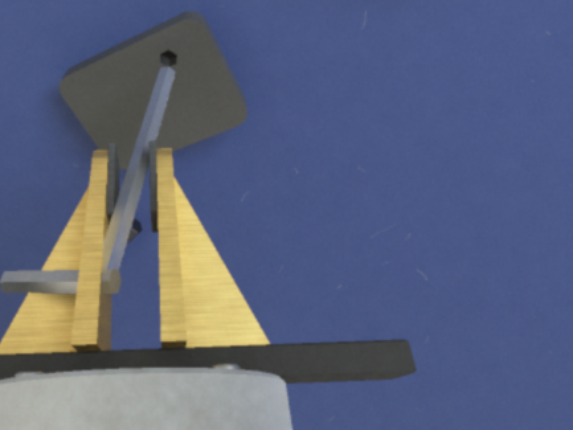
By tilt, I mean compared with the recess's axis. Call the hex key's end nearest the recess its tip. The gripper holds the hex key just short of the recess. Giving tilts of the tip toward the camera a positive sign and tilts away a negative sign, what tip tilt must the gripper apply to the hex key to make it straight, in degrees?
-13°
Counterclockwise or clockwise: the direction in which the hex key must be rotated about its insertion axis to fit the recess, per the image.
counterclockwise
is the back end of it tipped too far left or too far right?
left
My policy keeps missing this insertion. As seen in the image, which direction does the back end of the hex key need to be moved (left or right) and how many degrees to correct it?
Right, 4 degrees
